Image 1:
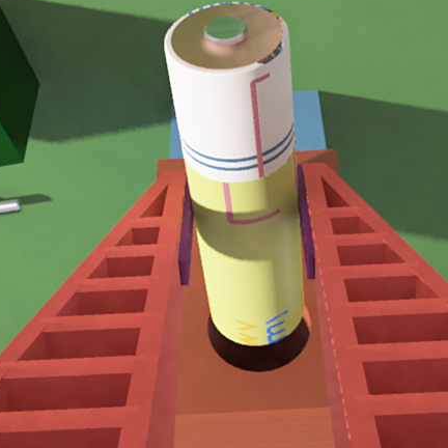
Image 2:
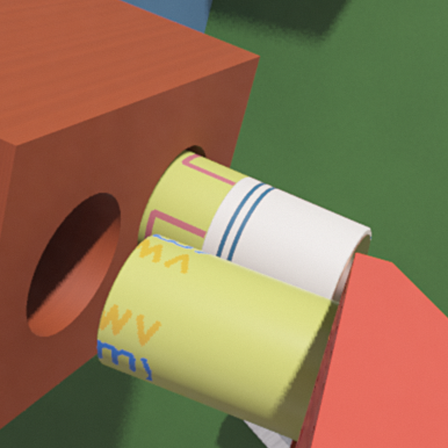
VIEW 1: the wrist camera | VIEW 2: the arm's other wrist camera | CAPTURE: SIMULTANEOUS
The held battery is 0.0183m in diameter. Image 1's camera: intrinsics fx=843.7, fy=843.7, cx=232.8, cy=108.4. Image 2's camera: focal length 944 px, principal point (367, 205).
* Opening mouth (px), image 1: (258, 324)
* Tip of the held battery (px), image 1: (257, 306)
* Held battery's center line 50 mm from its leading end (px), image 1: (235, 112)
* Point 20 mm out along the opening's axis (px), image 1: (254, 267)
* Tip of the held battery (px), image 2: (130, 298)
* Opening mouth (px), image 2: (76, 264)
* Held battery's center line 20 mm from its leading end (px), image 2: (269, 352)
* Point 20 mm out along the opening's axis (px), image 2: (205, 323)
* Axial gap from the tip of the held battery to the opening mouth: 9.7 mm
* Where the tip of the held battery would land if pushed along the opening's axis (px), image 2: (68, 269)
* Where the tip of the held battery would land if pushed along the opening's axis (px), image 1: (259, 332)
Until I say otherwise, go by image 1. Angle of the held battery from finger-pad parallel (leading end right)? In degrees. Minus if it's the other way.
2
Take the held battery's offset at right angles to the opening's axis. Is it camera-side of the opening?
Yes.
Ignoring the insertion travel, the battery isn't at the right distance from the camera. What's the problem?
It's too close to the camera.
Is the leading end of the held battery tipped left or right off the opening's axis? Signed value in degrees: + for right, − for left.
2
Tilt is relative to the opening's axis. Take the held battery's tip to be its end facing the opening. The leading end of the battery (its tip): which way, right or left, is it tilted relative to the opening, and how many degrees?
Right, 2°
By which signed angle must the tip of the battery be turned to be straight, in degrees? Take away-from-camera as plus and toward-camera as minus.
+4°
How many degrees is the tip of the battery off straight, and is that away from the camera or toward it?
4°, toward the camera
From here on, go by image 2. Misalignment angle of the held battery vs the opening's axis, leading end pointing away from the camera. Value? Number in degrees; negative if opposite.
-2
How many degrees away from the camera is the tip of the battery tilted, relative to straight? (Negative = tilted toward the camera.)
-2°
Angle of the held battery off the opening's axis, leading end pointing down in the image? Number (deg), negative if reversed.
3
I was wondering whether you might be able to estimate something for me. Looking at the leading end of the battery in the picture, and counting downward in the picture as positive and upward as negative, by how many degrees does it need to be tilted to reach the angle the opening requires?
-3°
